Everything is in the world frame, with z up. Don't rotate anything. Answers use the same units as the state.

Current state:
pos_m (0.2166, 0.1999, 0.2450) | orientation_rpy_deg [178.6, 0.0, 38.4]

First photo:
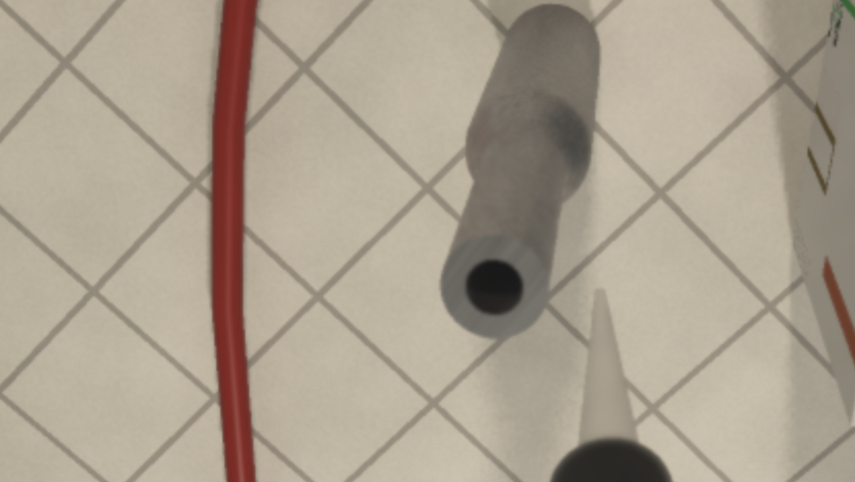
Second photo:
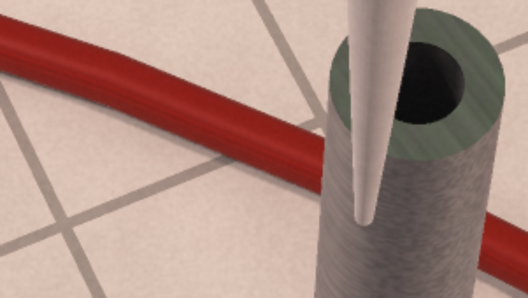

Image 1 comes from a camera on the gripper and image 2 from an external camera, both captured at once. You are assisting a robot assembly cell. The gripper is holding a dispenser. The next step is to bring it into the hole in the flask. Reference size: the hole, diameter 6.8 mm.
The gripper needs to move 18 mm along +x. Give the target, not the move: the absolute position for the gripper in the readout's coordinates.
(0.2346, 0.1999, 0.2450)
